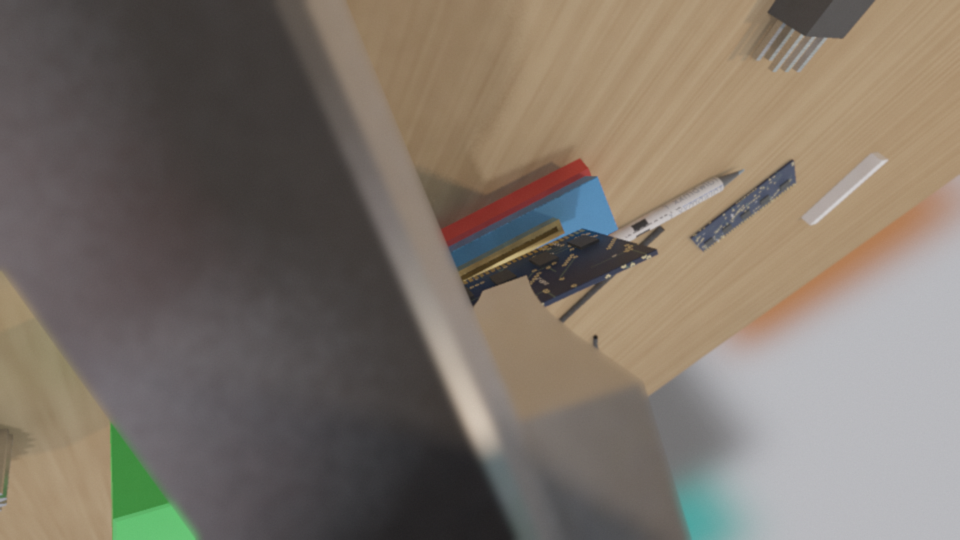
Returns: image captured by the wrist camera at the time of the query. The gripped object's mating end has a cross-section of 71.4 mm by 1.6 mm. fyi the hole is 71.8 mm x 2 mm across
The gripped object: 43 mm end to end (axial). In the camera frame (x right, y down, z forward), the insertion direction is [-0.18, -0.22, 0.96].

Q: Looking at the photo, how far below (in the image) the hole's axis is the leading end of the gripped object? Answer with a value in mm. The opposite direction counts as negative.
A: -2
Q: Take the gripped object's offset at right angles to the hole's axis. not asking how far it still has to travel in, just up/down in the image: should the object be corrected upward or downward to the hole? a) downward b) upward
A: a
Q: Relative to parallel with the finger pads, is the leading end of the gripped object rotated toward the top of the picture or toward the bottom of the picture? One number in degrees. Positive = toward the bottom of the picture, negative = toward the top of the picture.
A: -1
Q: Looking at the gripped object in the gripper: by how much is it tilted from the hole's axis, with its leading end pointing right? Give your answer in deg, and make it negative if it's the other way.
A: -4
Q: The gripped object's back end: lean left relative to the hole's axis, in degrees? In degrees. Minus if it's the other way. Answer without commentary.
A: -4
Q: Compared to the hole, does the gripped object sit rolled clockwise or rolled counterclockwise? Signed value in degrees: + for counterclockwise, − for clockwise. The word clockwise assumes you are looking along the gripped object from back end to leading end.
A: -5
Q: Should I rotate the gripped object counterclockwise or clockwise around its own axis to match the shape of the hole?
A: counterclockwise
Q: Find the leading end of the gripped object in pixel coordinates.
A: (490, 271)
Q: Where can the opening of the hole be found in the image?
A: (467, 275)
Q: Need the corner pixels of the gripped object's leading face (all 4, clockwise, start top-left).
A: (395, 311), (578, 229), (579, 233), (397, 315)
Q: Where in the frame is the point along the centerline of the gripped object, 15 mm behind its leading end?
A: (503, 281)
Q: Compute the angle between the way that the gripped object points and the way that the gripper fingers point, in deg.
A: 14 degrees
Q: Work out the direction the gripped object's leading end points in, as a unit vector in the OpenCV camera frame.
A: [-0.24, -0.22, 0.95]
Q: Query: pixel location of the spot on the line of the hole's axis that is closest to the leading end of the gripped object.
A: (469, 278)
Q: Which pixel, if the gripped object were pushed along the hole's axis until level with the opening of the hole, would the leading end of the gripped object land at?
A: (488, 268)
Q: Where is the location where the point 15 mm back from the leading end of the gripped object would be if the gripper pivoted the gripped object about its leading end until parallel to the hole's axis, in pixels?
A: (500, 282)
